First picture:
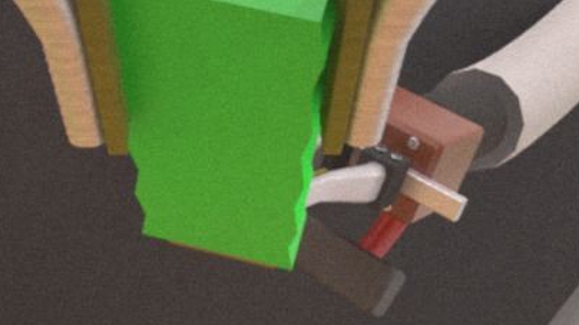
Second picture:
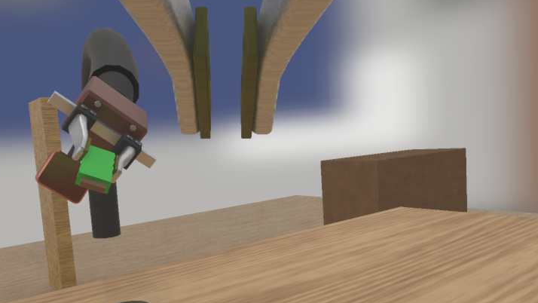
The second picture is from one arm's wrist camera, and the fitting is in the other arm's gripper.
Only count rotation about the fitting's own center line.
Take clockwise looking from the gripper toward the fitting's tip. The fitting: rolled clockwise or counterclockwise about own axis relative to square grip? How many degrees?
16 deg clockwise

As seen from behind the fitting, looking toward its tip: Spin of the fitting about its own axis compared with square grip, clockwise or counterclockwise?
Clockwise

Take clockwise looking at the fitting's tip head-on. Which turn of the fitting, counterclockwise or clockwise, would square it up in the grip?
Clockwise

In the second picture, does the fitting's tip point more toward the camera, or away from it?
Toward

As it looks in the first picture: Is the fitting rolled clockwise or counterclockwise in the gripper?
Clockwise
